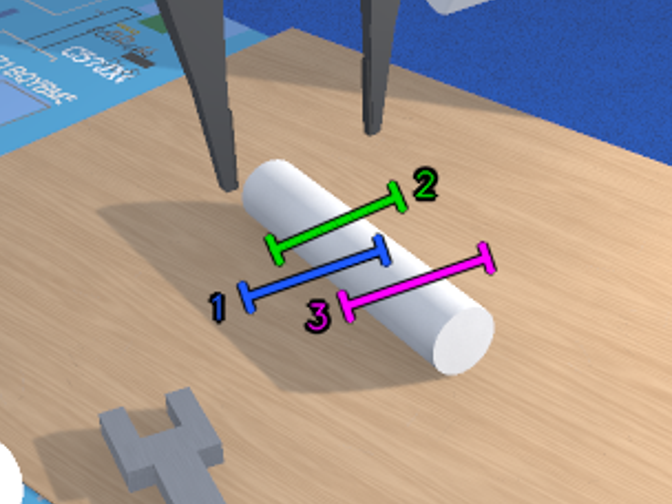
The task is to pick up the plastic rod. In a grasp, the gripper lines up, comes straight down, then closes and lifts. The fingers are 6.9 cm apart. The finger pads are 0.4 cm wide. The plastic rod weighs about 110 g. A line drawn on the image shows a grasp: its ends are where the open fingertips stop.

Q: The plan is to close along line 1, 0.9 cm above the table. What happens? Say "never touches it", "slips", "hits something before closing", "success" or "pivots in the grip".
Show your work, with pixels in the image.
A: Open fingertips: [246, 297] and [382, 250]
Way in: clear.
The fingers overlap it by 2.2 cm from their tips.
Width at the pads: 3.1 cm
Once gripped, the pads press on it about 5° from head-on.
Weight: about 110 g
Center of mass: [359, 259], 1.0 cm horizontally from the middle of where it's gripped
The pads can hold that.
Answer: success
